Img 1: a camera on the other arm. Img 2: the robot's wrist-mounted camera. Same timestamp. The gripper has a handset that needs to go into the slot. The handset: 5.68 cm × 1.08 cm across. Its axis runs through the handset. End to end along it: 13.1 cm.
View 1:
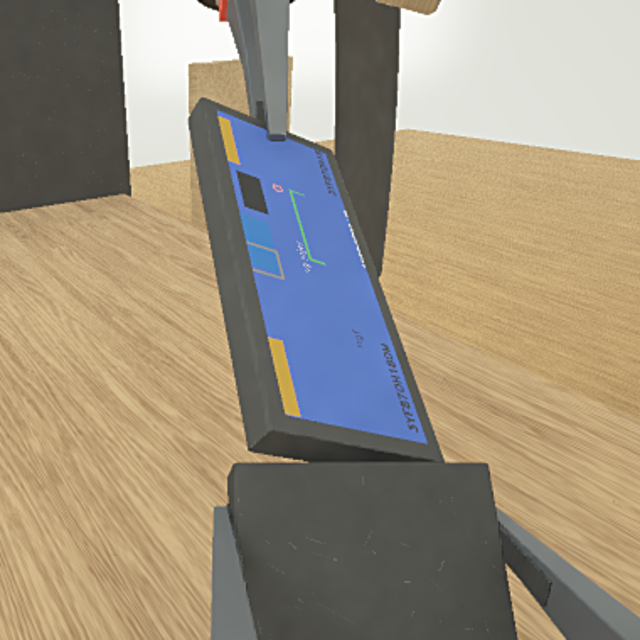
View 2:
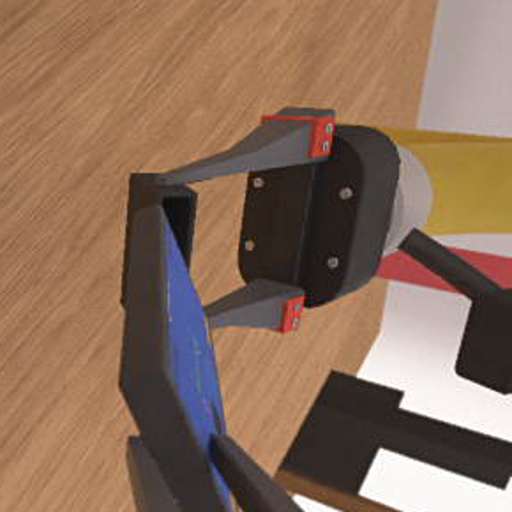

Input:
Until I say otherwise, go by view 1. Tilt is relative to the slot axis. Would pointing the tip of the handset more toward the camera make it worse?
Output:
Yes
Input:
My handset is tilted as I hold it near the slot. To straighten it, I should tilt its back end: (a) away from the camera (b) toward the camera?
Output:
b
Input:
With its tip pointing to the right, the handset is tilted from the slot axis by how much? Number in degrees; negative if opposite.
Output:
+9
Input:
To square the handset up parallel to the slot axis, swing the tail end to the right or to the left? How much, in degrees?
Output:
9° right
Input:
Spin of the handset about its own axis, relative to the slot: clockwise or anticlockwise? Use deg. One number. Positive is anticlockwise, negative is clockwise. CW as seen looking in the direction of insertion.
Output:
+26
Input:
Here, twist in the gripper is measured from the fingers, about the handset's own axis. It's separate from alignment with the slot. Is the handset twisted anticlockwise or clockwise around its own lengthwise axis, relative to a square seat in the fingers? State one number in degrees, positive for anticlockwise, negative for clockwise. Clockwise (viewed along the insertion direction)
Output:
+27
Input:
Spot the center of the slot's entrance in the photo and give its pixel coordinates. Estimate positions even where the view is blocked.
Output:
(352, 469)
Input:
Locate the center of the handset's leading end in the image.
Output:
(351, 457)
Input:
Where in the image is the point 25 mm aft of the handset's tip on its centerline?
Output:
(329, 377)
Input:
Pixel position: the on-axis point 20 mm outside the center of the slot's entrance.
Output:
(345, 395)
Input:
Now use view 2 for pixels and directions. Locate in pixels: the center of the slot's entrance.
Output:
(170, 270)
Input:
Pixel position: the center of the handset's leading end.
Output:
(173, 272)
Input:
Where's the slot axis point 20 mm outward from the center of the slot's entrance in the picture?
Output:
(184, 285)
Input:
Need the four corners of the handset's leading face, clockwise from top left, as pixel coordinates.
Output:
(132, 213), (160, 202), (211, 329), (185, 337)
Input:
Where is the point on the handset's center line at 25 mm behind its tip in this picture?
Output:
(174, 297)
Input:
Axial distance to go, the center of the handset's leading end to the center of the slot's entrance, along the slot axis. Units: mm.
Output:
3.1 mm
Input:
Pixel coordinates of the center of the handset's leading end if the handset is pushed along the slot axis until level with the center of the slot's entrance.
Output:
(171, 270)
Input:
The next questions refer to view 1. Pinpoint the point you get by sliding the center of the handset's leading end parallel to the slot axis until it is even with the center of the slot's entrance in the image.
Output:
(352, 469)
